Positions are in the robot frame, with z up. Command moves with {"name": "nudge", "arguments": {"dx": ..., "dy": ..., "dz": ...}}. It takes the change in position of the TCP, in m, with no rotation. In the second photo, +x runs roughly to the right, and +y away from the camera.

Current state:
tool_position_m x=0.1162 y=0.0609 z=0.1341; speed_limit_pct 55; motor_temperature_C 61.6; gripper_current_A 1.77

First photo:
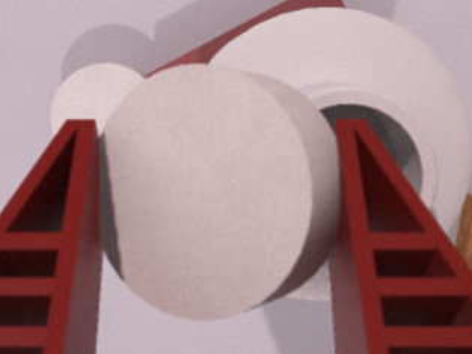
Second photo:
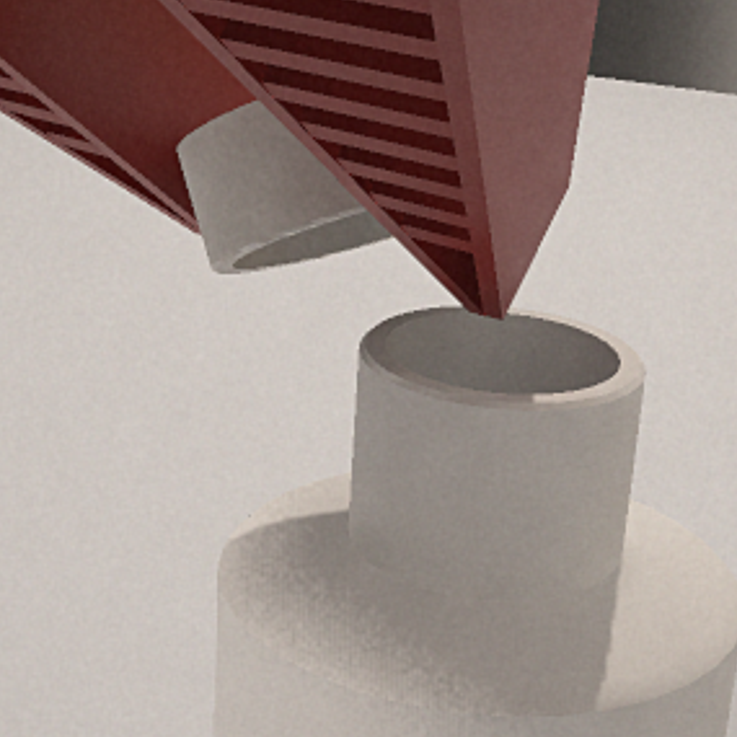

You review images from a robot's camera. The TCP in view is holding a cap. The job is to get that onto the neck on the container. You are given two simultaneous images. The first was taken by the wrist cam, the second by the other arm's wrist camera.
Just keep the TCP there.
{"name": "nudge", "arguments": {"dx": 0.0000, "dy": 0.0000, "dz": 0.0000}}

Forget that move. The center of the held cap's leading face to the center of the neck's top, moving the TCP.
{"name": "nudge", "arguments": {"dx": 0.0146, "dy": -0.0079, "dz": -0.0085}}
